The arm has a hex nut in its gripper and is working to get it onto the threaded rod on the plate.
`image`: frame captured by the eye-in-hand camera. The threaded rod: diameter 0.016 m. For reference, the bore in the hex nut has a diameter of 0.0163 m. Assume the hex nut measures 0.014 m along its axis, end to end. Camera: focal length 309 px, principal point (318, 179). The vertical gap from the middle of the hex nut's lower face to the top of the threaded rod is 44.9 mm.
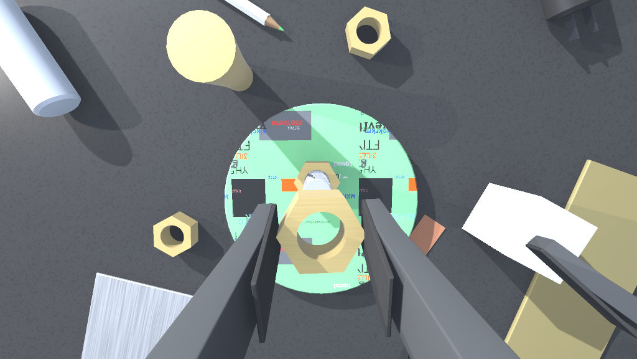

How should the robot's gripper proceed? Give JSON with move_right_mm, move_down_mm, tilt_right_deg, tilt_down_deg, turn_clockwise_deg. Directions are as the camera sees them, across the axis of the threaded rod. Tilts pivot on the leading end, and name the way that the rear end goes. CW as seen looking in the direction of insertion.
{"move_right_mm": -0.3, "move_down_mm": -3.1, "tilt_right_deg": -5, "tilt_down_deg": -1, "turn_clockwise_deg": 0}
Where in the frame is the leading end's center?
(318, 223)
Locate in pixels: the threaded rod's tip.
(317, 193)
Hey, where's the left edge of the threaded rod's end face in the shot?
(303, 193)
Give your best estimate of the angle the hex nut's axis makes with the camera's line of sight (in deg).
18°
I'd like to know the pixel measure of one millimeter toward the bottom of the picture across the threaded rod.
1.9
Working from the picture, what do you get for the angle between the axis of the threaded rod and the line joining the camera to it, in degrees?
10°
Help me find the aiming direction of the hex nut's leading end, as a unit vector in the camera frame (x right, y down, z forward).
[-0.09, -0.15, 0.98]
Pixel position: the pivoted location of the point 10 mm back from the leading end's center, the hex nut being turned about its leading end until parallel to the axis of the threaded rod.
(318, 232)
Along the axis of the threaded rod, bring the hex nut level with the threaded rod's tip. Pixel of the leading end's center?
(317, 199)
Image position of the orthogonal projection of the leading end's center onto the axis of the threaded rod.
(317, 215)
